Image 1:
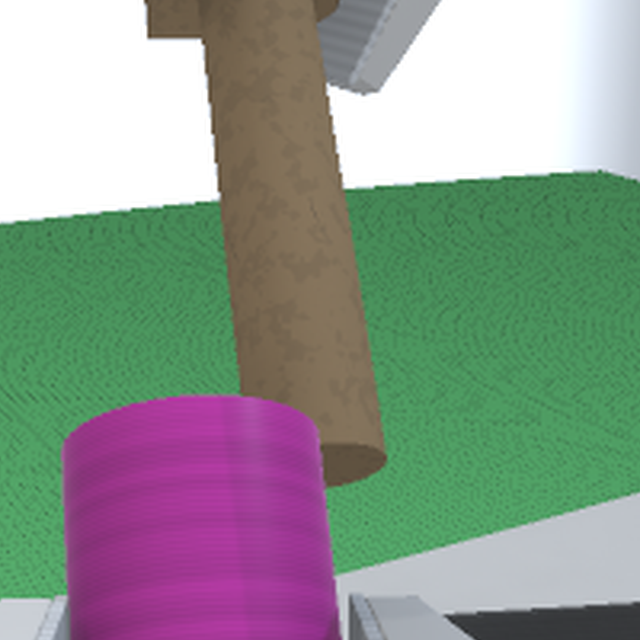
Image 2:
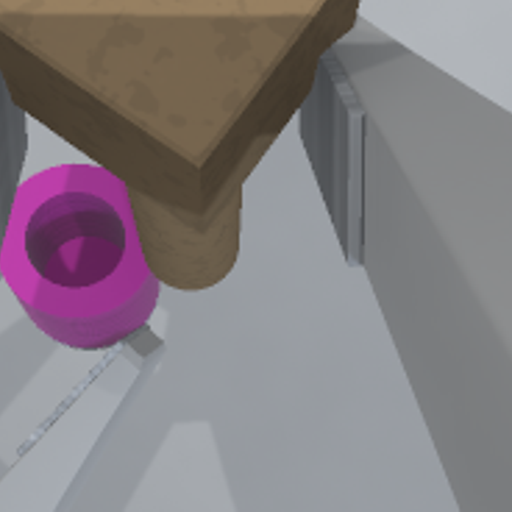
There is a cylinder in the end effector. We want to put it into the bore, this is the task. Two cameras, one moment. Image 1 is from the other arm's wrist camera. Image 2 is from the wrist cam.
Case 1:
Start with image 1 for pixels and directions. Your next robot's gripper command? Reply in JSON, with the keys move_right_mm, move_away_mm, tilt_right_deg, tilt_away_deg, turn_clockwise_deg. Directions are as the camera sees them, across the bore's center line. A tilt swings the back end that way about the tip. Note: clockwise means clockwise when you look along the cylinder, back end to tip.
{"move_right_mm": -13.9, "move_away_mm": -13.3, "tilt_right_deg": 1, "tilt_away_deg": 1, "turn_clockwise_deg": 0}
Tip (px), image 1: [318, 468]
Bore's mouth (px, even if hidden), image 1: [190, 447]
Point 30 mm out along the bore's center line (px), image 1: [173, 208]
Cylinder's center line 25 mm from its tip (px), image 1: [293, 278]
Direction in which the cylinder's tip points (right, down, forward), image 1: [0.11, 0.92, -0.36]
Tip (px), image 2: [190, 244]
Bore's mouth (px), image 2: [75, 239]
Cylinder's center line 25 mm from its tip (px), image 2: [186, 199]
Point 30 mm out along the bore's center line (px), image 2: [56, 183]
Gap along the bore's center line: 1.3 mm
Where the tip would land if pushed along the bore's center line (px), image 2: [190, 246]
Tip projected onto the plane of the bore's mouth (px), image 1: [319, 478]
